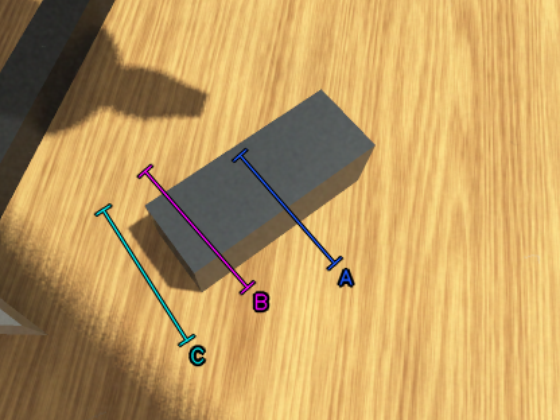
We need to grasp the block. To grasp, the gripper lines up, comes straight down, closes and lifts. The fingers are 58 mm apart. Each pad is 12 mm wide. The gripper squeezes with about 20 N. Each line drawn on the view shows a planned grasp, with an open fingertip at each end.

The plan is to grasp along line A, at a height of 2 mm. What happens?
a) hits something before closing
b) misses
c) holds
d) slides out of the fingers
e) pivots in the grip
c
